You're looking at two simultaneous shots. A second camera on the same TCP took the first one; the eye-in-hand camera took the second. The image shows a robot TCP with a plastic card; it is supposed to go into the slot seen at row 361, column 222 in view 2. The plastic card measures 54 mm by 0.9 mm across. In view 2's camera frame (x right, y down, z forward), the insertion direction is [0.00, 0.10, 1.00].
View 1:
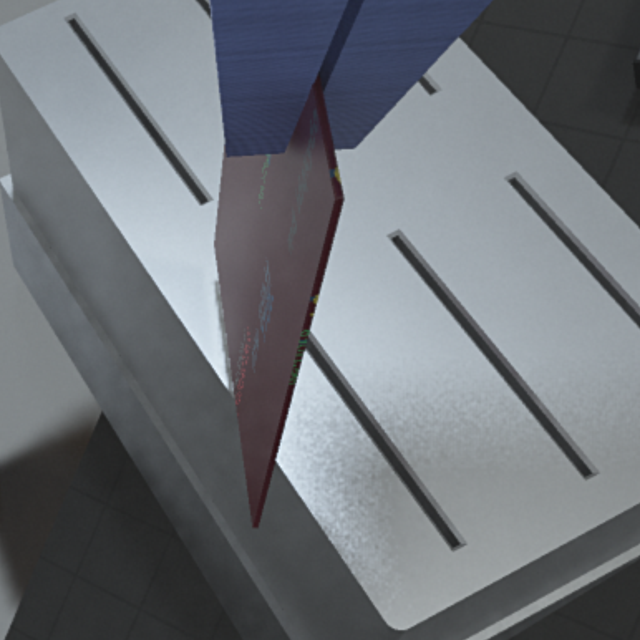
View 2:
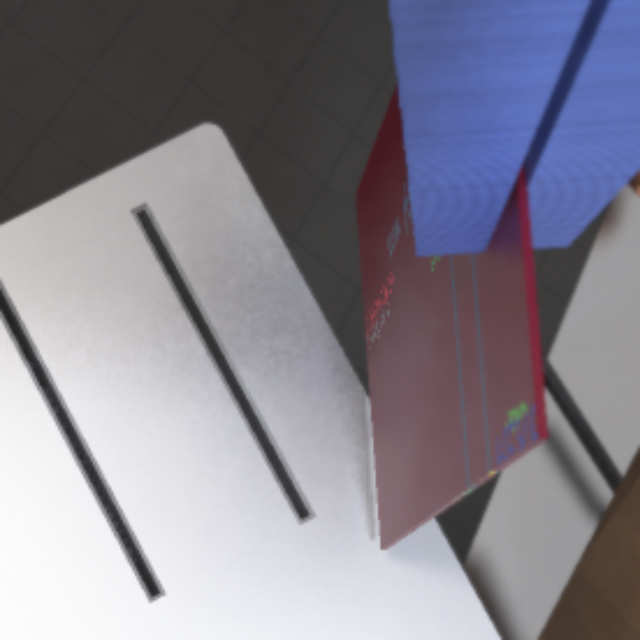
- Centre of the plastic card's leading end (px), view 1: (234, 378)
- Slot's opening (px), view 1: (360, 412)
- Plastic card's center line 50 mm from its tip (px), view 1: (263, 197)
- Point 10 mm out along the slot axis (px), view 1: (371, 385)
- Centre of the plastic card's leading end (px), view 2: (370, 370)
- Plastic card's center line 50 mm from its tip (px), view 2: (436, 263)
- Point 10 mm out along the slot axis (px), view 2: (225, 345)
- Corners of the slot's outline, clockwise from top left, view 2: (137, 216), (147, 211), (308, 510), (299, 515)
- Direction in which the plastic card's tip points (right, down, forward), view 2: [0.00, 0.10, 1.00]
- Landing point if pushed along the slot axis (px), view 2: (363, 382)
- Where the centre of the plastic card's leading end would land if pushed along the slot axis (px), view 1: (231, 399)

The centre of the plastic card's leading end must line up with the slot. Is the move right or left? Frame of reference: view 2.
Left

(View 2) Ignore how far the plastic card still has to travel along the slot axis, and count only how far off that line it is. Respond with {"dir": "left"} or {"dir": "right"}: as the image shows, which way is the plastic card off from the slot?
{"dir": "right"}

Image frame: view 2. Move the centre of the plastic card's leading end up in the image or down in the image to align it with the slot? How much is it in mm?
Up, 3 mm

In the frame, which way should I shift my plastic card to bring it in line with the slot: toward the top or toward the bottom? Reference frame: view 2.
top

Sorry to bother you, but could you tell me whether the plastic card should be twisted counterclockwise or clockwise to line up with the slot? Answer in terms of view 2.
Counterclockwise

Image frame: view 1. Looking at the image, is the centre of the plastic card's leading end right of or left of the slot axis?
Left

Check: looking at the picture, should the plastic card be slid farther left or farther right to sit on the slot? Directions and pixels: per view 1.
Farther right
